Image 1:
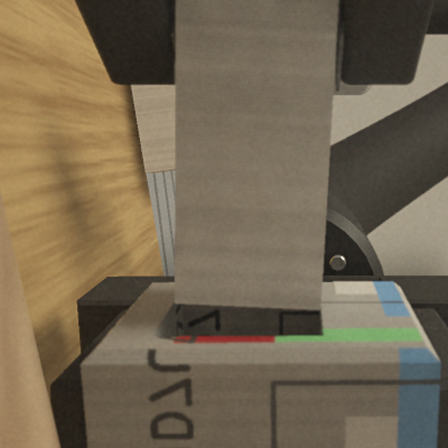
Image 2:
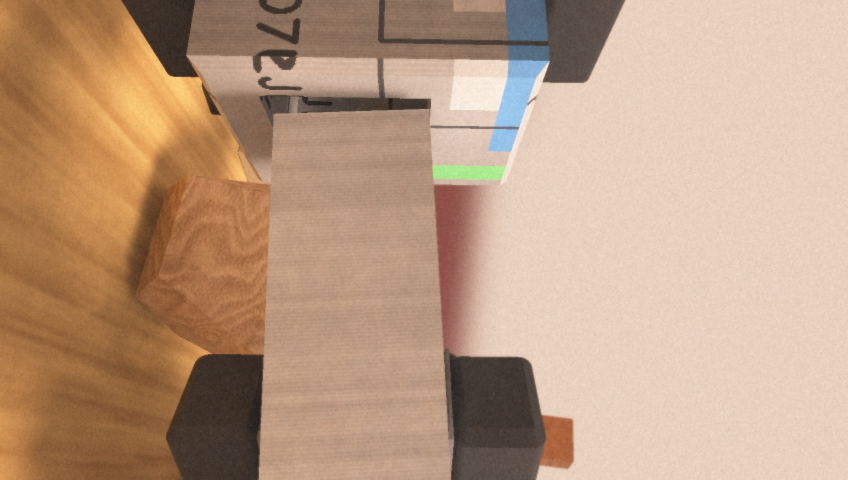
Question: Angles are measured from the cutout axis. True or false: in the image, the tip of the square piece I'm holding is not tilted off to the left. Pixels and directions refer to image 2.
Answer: False
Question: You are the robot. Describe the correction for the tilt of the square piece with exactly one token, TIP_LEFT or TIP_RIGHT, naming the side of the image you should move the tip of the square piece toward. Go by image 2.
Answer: TIP_RIGHT
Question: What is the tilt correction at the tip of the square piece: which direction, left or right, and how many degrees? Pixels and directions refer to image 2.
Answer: Right, 3°
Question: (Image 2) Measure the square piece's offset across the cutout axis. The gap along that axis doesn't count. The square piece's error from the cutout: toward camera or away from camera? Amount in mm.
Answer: Toward camera, 3.4 mm.
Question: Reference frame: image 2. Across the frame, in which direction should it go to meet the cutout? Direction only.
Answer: left
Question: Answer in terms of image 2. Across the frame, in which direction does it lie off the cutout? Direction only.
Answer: right
